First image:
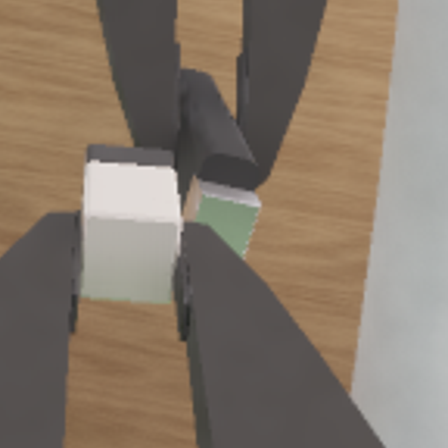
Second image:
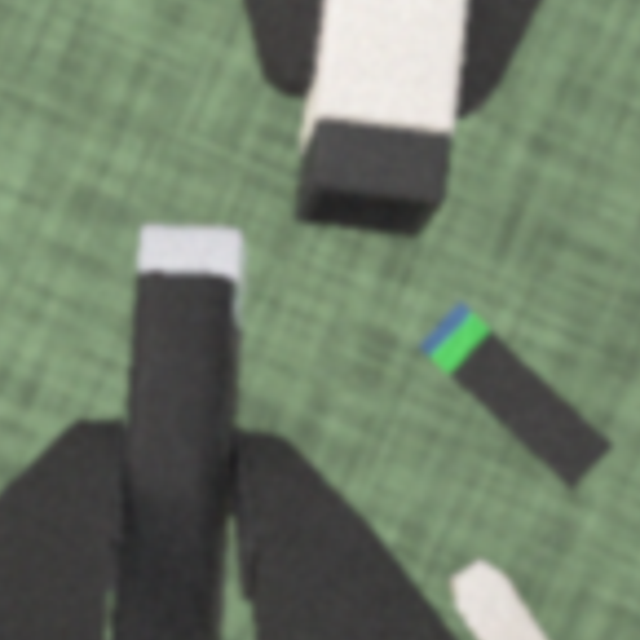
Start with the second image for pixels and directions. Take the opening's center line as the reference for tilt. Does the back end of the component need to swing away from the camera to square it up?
No

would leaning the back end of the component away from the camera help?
no

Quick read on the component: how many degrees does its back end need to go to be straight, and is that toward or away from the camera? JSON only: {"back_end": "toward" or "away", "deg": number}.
{"back_end": "toward", "deg": 3}

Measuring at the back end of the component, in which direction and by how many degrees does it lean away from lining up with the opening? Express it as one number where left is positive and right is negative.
-3°

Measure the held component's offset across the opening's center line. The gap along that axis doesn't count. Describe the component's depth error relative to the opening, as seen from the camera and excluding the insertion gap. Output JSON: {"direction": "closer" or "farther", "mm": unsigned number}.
{"direction": "farther", "mm": 5}

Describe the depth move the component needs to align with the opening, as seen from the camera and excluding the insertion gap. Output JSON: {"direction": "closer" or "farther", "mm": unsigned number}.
{"direction": "closer", "mm": 5}

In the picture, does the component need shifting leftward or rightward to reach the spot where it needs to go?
It needs shifting rightward.

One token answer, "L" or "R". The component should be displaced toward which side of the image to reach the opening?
R

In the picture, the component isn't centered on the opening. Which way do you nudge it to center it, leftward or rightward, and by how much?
Rightward, 16 mm
